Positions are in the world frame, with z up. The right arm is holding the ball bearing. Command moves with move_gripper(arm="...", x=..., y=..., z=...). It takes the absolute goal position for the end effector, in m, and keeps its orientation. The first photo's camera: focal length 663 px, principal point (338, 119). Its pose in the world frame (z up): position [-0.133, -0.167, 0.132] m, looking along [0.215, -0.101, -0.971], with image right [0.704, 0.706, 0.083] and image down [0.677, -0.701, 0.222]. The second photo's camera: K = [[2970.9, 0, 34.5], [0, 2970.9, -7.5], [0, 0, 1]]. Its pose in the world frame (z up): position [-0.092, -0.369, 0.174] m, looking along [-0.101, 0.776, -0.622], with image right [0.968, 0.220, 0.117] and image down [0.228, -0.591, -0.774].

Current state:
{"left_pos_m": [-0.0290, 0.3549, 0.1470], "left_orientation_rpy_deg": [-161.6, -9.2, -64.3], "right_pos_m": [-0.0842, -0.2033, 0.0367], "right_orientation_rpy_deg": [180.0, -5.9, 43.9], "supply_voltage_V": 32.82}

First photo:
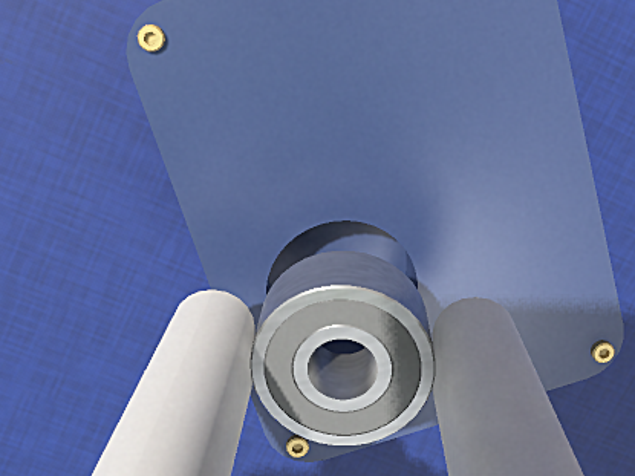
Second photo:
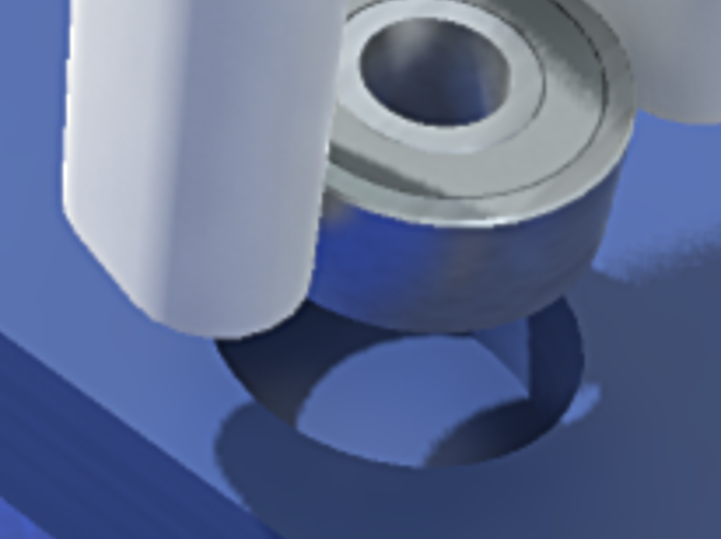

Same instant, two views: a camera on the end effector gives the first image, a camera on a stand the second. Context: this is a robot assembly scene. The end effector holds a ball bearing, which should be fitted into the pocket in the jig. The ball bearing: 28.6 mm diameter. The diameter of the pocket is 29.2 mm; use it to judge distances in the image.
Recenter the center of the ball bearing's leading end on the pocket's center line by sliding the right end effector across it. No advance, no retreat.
move_gripper(arm="right", x=-0.0828, y=-0.2033, z=0.0367)
